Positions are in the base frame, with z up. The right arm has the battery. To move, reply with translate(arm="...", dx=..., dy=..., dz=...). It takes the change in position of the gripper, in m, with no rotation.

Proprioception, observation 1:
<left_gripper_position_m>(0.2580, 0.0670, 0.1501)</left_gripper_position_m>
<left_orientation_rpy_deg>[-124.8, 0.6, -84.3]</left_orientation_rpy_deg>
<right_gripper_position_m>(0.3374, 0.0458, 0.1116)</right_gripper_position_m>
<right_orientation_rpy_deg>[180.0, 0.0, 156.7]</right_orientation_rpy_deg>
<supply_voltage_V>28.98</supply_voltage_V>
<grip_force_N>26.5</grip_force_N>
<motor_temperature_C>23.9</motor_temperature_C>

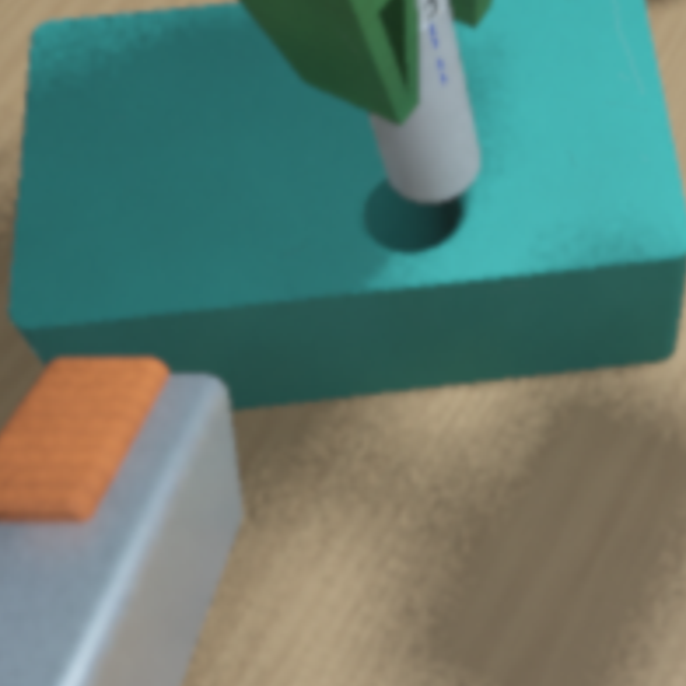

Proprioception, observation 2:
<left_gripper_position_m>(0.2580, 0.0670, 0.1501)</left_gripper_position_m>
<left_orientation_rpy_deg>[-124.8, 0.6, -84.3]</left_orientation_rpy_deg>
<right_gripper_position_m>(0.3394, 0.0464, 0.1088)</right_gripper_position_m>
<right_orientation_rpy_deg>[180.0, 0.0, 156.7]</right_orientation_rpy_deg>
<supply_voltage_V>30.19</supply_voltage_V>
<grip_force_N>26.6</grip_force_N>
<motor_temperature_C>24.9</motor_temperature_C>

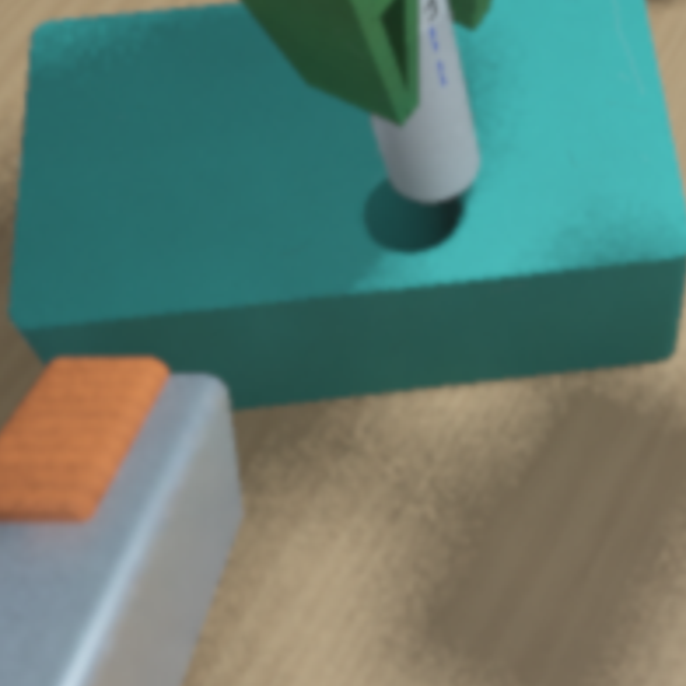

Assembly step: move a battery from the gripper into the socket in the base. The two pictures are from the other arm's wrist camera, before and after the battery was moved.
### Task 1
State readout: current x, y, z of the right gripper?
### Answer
(0.3394, 0.0464, 0.1088)
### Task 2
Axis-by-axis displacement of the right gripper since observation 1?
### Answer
(0.0020, 0.0006, -0.0028)
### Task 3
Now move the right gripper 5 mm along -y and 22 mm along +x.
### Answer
translate(arm="right", dx=0.0220, dy=-0.0050, dz=0.0000)
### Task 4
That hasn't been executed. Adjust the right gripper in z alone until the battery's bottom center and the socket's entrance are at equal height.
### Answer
translate(arm="right", dx=0.0000, dy=0.0000, dz=-0.0066)
